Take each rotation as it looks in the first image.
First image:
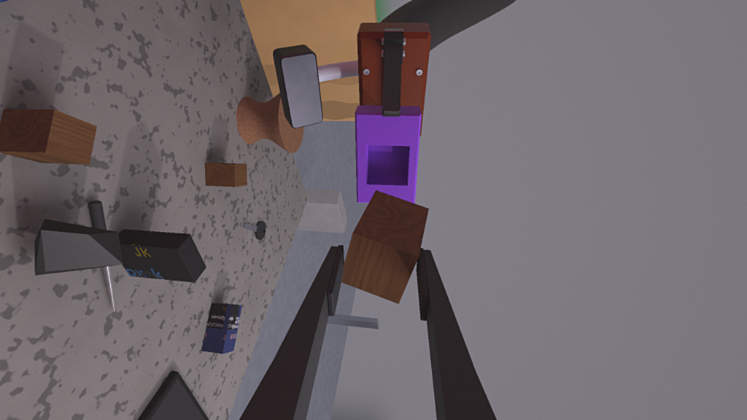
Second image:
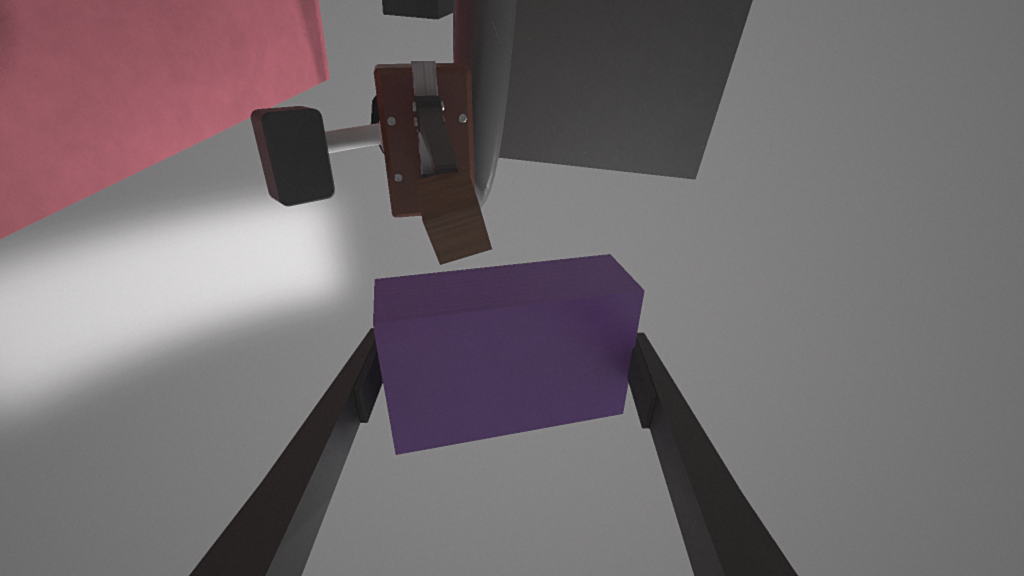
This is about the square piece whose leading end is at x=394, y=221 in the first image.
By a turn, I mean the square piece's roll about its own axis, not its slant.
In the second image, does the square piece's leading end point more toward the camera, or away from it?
toward
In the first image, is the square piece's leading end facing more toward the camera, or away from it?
away
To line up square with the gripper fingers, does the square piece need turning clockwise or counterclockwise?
counterclockwise
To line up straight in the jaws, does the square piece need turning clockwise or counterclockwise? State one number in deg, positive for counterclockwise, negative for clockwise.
14
